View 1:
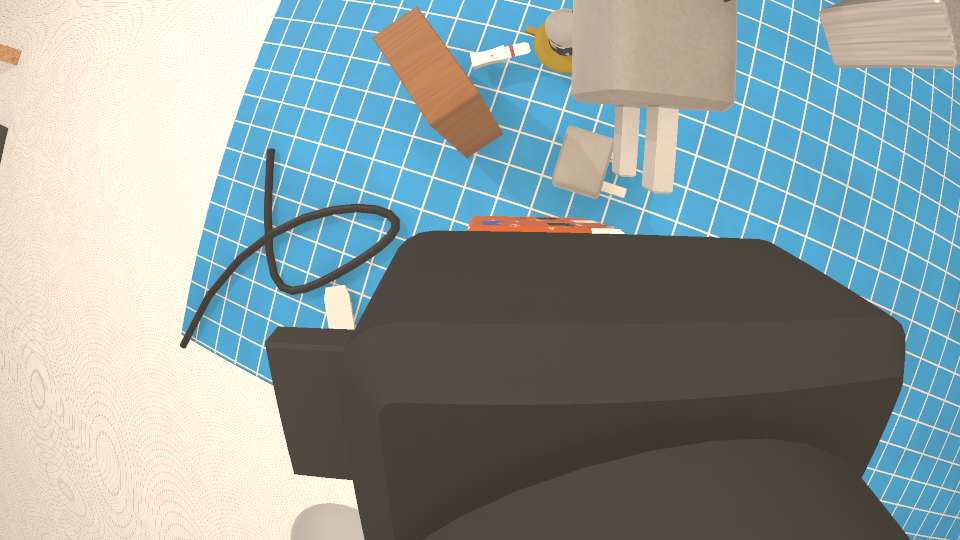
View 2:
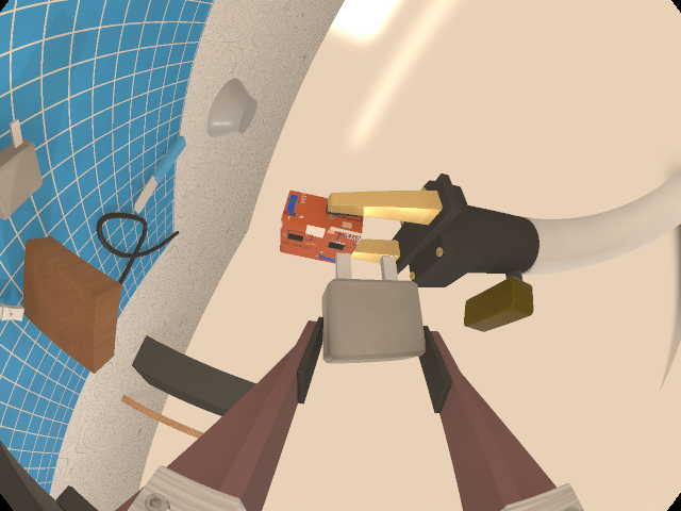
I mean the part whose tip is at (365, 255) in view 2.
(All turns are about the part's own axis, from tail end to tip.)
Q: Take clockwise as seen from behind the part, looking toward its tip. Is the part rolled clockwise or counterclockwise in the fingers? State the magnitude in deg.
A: clockwise, 13°
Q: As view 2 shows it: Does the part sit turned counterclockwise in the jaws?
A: no
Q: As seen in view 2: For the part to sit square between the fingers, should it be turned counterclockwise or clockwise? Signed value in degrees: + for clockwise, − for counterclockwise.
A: -13
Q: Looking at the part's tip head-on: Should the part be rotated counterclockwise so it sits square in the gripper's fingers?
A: no
